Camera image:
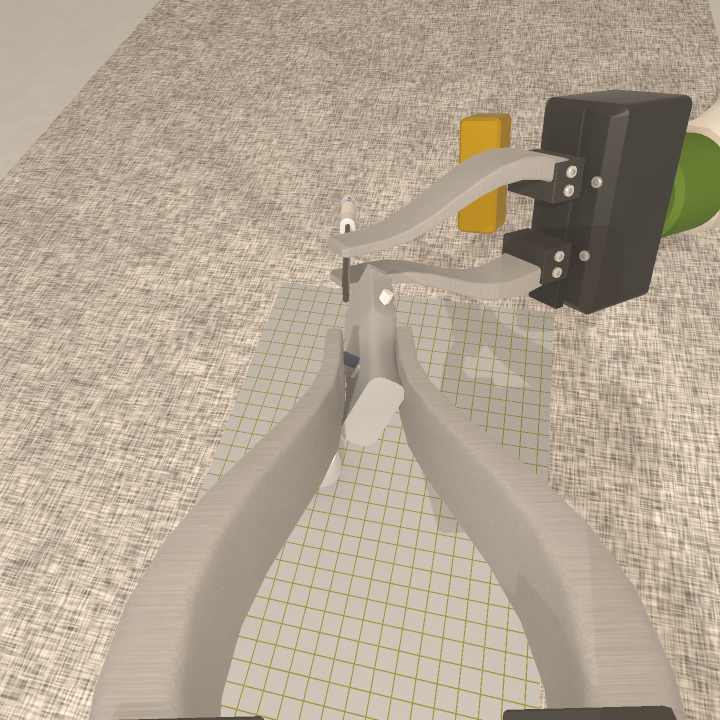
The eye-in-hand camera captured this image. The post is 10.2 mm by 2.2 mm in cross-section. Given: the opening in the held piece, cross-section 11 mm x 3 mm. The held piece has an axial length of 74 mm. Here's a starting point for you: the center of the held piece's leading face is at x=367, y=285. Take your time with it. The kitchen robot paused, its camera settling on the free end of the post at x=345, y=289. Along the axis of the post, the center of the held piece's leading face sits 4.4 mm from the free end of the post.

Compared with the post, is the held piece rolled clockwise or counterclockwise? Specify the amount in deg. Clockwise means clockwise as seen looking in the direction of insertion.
29° clockwise
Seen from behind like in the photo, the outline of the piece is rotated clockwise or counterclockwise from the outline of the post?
clockwise
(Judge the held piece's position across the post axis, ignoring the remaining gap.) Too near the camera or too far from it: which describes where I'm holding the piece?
Too near the camera.
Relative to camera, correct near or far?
Far
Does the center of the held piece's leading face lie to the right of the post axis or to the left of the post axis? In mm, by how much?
7.7 mm right
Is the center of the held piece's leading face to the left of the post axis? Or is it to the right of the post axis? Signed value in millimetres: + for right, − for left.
7.7
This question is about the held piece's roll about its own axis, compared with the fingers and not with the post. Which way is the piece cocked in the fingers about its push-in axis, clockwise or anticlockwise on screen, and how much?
clockwise, 29°
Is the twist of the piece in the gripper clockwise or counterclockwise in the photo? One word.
clockwise
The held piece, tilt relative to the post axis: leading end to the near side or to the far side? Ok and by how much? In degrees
0°
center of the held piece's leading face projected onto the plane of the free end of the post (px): x=367, y=281
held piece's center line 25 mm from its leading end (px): x=368, y=318
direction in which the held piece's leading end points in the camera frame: [0.00, -0.51, 0.86]
